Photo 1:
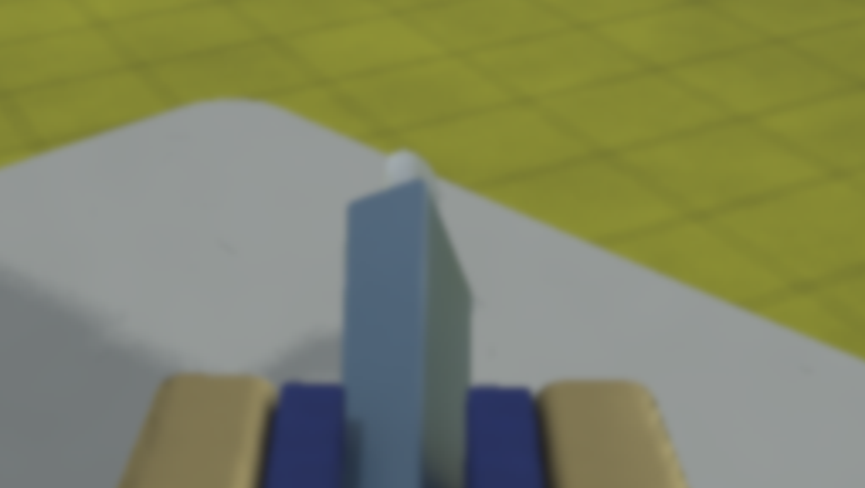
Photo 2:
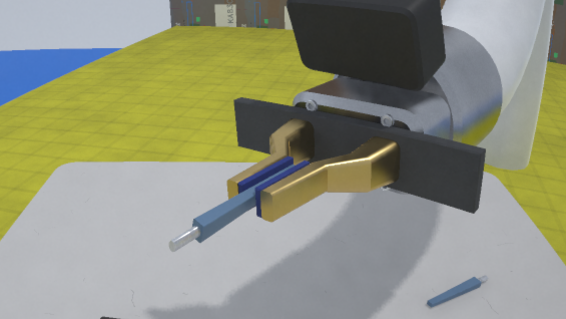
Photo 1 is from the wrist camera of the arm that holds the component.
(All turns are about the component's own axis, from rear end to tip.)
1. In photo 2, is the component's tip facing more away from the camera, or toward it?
toward
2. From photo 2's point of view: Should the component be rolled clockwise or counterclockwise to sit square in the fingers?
counterclockwise
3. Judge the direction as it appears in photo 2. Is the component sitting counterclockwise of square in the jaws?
no
